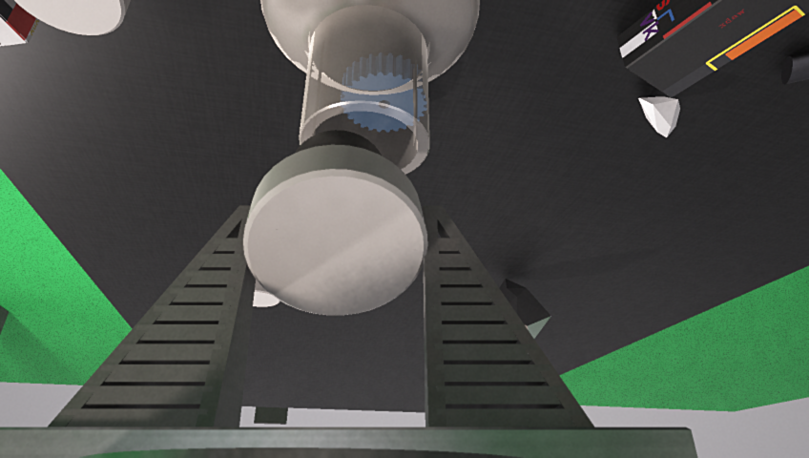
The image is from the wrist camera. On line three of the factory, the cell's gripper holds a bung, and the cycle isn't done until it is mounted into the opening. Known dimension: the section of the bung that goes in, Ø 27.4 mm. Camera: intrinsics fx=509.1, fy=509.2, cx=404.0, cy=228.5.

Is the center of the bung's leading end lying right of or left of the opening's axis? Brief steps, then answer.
Leading end at (338, 174), opening at (365, 146)
Gap along the axis ≈ 6.8 mm
Pushed straight in, it lands at (340, 153)
Its miss has a component of 24.6 px left
Scale that way ≈ 3.77 px/mm
Offset = 24.6 / 3.77 = 6.5 mm
Answer: Left

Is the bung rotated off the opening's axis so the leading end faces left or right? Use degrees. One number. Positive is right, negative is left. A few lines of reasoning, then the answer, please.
Leading end at (338, 174)
30 mm back along its center line: (337, 241)
If it were straight, that would be at (330, 280)
The difference has a component of 5.7 px right
At about 4.48 px/mm, that's 5.7 / 4.48 = 1.3 mm
Its tail end leans asin(1.3 / 30) = 2° that way, so its leading end points left
Answer: -2

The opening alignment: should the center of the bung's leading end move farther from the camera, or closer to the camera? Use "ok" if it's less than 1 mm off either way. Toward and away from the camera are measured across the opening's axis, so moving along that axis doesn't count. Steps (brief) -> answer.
Leading end at (338, 174), opening at (365, 146)
Gap along the axis ≈ 6.8 mm
Pushed straight in, it lands at (340, 153)
Its miss has a component of 8.0 px farther from the camera
Scale that way ≈ 2.26 px/mm
Offset = 8.0 / 2.26 = 3.5 mm
Answer: Closer

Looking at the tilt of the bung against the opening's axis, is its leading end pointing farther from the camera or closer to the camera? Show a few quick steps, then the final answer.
If it were straight, the bung would be seen about 56° from end-on
It's seen about 29° from end-on
Its tail end leans 56 - 29 = 27° closer to the camera, so its leading end points farther from the camera
Answer: Farther

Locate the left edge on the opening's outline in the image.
(311, 142)

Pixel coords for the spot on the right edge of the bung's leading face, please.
(385, 176)

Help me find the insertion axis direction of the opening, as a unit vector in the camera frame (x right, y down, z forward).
[0.00, -0.88, 0.47]

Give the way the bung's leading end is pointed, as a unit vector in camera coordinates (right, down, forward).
[-0.10, -0.57, 0.81]

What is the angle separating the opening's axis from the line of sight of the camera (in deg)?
53

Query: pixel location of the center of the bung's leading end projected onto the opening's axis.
(364, 168)
